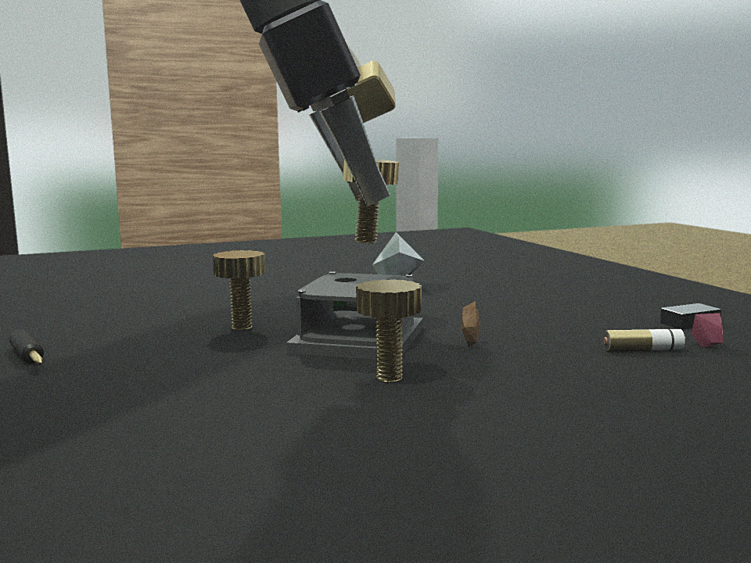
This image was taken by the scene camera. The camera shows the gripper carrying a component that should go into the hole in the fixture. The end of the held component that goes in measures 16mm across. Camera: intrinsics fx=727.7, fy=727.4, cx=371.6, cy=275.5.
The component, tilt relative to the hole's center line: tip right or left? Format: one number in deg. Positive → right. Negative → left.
-5
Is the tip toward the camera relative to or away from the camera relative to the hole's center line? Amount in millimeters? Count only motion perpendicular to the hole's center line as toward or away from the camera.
Can't tell exactly from this view: somewhere between 24.0 mm toward and 8.0 mm toward. I'd look again from closer, or from another side.
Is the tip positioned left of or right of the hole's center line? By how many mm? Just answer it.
Right, 14.8 mm
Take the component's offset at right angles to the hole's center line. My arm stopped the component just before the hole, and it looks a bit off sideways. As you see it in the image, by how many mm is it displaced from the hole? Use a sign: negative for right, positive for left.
-14.8 mm
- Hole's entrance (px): x=345, y=279
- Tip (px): x=365, y=241
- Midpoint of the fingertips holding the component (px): x=372, y=198
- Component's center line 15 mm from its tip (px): x=367, y=220
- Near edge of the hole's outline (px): x=345, y=282
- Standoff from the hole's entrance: 29.5 mm
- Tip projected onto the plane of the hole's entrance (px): x=366, y=282
